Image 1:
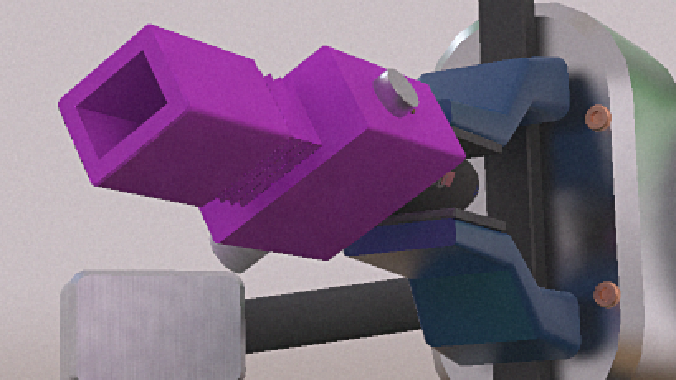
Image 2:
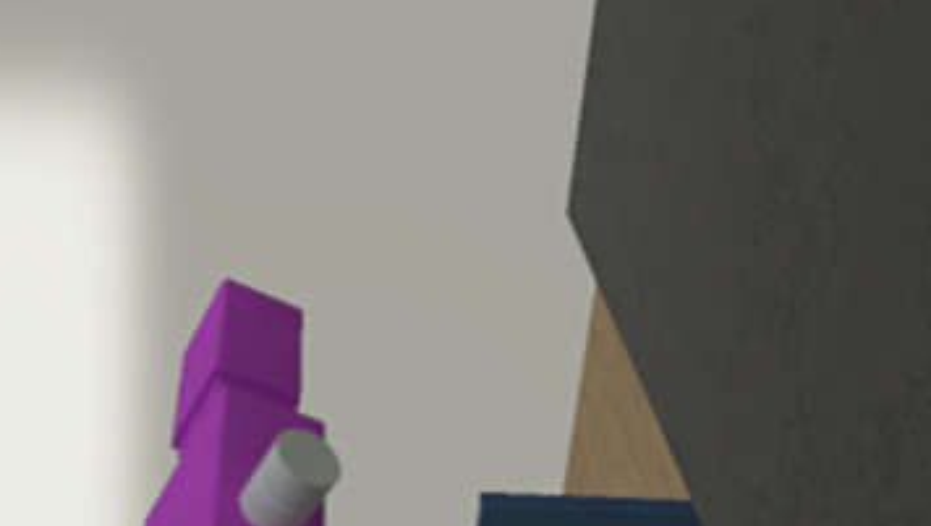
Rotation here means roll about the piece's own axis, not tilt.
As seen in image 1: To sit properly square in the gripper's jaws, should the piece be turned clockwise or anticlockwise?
clockwise
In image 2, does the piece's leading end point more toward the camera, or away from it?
away
